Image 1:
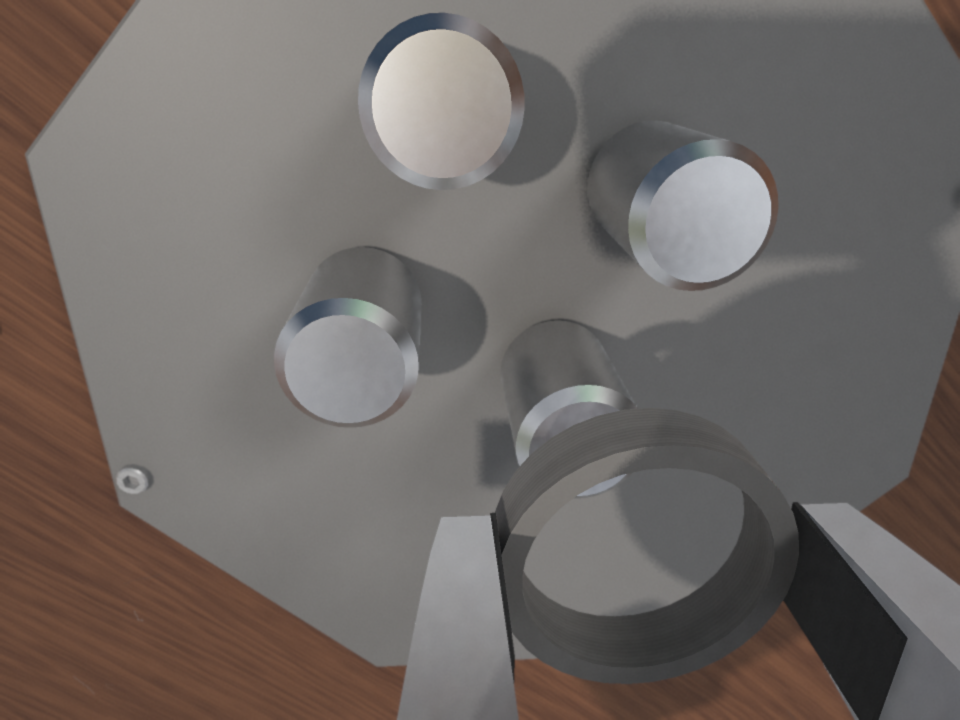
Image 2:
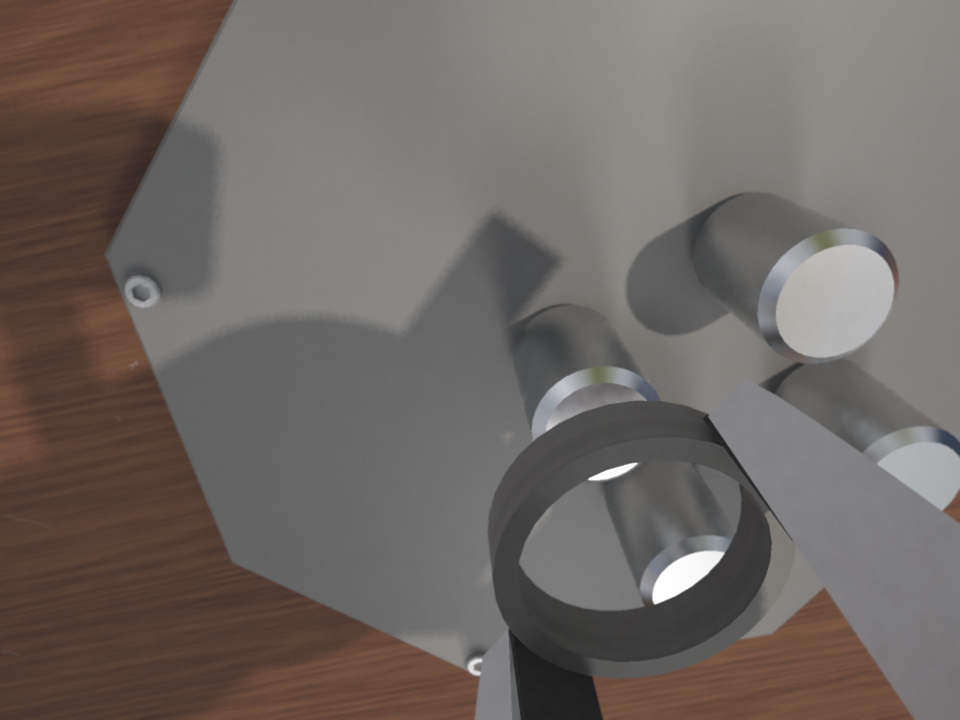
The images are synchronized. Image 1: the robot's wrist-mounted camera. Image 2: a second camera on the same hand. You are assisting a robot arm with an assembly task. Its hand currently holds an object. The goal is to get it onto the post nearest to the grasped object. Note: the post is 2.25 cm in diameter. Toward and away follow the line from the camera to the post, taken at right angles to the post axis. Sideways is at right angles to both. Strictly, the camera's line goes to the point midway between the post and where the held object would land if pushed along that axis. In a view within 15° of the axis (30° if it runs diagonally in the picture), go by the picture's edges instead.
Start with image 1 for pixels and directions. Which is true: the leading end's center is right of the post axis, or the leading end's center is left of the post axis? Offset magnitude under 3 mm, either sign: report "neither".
neither

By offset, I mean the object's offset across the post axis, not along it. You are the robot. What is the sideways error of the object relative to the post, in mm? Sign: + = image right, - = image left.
+2.1 mm
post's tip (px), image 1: [583, 450]
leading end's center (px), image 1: [629, 528]
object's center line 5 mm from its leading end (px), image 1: [639, 552]
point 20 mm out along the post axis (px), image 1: [612, 526]
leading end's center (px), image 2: [626, 522]
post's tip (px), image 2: [600, 432]
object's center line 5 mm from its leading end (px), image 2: [635, 546]
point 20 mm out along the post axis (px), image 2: [632, 506]
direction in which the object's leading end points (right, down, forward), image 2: [-0.06, -0.41, 0.91]
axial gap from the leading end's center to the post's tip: 21.0 mm
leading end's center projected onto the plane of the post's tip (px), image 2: [593, 443]
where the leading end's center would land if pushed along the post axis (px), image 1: [596, 448]
